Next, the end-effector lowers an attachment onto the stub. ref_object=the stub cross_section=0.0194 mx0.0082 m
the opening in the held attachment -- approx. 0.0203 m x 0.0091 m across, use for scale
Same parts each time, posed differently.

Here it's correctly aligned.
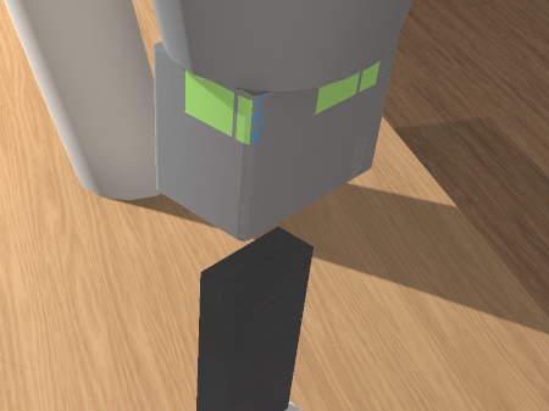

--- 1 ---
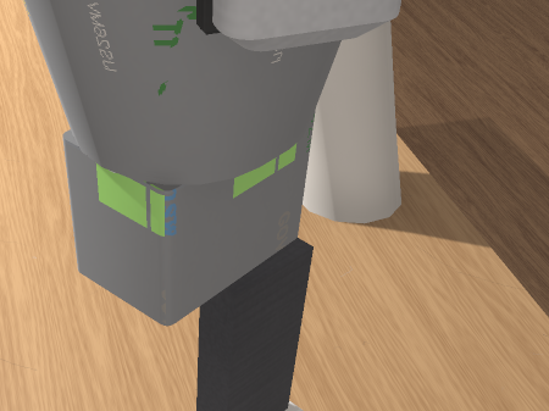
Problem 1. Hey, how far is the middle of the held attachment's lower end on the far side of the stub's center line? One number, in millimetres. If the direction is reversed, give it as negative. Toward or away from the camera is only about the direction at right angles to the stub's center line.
-11.6
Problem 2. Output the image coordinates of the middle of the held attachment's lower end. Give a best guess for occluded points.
(190, 253)
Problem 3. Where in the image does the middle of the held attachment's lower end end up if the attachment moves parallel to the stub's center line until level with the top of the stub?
(189, 299)
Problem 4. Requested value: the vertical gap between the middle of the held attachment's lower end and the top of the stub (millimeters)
9.1 mm

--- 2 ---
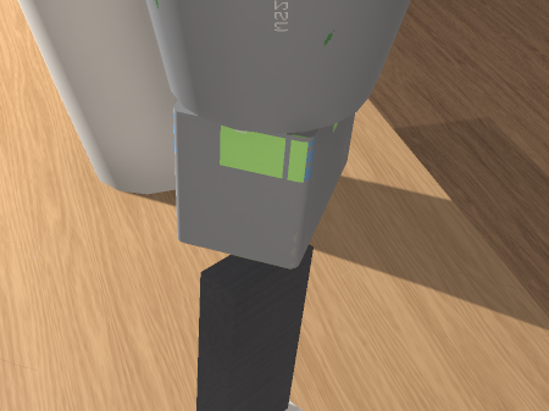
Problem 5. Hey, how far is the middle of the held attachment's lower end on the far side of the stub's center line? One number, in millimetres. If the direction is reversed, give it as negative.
0.0
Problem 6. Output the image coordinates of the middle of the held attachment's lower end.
(266, 198)
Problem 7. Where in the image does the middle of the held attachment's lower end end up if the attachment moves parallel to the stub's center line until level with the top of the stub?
(260, 259)
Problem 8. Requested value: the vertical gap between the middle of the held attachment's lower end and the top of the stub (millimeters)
11.8 mm

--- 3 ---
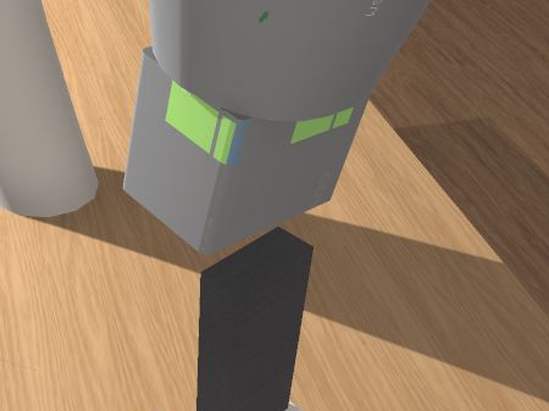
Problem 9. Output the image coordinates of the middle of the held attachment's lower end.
(230, 194)
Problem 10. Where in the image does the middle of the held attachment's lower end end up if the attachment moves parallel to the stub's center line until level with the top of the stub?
(226, 257)
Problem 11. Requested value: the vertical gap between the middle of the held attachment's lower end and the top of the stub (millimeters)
12.2 mm

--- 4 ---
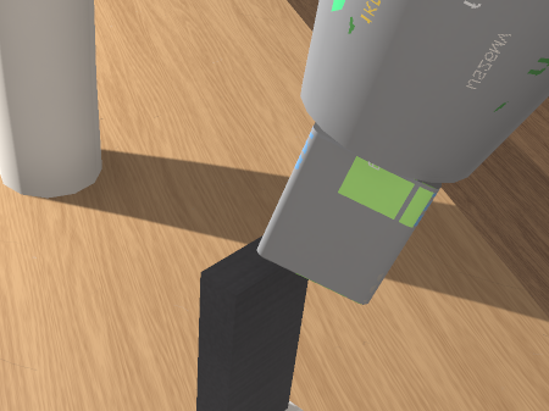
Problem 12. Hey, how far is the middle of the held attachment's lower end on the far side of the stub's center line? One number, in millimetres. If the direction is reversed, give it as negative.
+2.6
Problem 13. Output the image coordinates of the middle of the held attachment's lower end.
(328, 234)
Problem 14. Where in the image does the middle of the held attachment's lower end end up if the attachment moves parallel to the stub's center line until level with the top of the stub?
(324, 257)
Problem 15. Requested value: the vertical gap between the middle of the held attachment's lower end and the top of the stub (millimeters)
4.7 mm

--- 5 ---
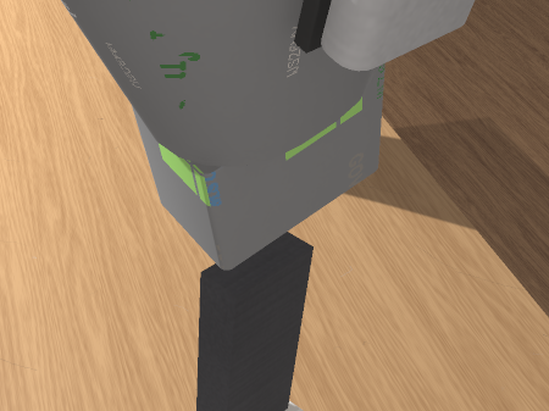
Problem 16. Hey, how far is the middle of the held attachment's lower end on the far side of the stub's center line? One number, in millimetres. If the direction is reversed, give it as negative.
+2.1
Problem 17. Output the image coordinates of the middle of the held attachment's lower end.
(267, 184)
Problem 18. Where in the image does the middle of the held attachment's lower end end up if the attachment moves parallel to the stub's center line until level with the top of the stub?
(261, 252)
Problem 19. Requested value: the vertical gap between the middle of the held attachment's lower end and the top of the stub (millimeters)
12.9 mm

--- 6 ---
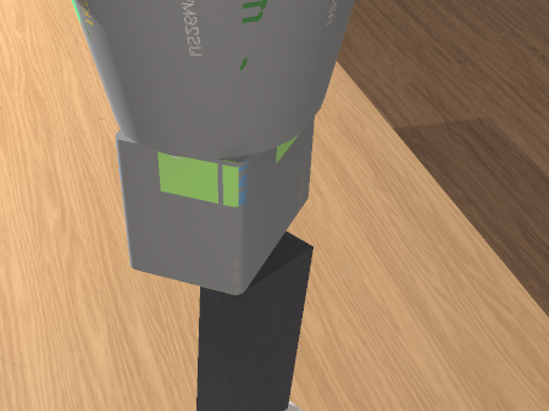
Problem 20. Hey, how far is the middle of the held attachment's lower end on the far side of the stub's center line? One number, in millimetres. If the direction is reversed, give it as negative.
-2.0
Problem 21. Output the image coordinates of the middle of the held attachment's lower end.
(223, 230)
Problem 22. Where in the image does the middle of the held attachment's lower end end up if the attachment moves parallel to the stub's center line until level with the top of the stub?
(221, 264)
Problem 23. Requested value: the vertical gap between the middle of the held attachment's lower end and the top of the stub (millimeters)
6.6 mm

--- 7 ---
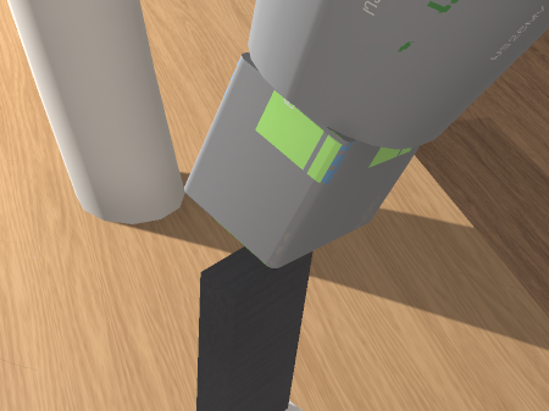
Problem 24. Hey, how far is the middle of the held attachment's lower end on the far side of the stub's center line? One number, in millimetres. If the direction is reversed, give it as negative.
-1.2
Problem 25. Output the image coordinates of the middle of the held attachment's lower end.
(281, 207)
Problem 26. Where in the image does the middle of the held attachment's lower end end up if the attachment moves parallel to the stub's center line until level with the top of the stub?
(274, 265)
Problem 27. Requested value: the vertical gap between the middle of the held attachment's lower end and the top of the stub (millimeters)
11.3 mm
